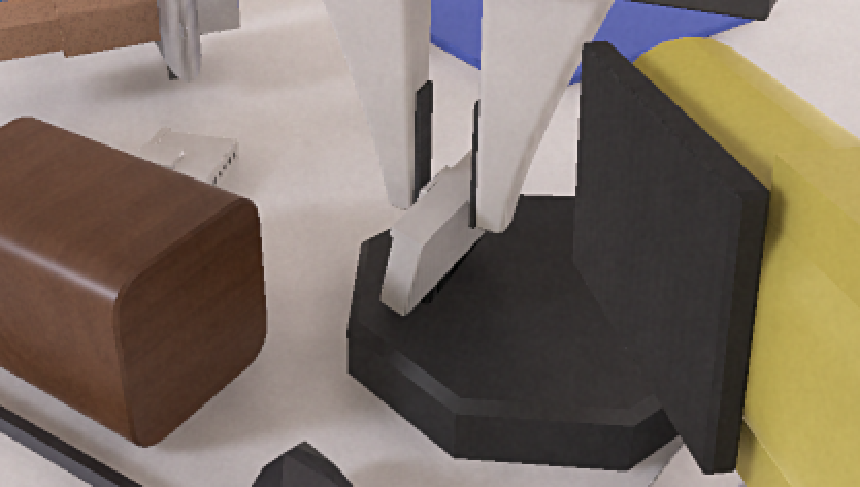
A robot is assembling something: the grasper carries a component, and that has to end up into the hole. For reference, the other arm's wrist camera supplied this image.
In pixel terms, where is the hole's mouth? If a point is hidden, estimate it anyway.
x=445, y=259
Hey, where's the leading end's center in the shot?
x=434, y=264
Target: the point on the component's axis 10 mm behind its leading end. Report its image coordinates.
x=444, y=227
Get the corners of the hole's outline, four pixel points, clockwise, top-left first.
x=460, y=218, x=490, y=226, x=428, y=305, x=397, y=295
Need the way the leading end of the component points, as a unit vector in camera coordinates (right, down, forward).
[-0.07, 0.69, 0.72]
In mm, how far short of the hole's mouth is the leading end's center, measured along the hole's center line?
2 mm
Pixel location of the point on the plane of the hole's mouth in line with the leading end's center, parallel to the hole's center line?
x=433, y=275
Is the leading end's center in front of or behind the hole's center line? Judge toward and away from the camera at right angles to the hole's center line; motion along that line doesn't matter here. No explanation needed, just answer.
in front
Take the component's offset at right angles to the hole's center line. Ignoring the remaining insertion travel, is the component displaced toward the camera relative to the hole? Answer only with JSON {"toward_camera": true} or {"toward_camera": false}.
{"toward_camera": true}
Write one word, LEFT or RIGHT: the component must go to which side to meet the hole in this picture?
RIGHT
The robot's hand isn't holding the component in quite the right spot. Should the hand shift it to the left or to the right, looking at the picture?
It should shift it to the right.
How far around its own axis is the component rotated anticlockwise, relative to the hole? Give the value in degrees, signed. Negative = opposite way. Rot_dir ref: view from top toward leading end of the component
-7
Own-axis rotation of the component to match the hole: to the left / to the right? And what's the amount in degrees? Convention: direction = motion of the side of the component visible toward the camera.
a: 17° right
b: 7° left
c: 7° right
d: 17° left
c
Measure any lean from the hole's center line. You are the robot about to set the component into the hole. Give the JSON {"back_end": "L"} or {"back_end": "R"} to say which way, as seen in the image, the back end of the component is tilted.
{"back_end": "R"}
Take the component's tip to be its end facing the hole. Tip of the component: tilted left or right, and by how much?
Left by 9°
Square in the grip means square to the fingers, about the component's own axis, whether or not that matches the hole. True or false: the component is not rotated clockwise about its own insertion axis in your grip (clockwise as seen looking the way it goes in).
False
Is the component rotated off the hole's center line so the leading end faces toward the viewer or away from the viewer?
away
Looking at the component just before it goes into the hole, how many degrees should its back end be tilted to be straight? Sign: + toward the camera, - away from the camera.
-13°
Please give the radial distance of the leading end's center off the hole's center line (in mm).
5
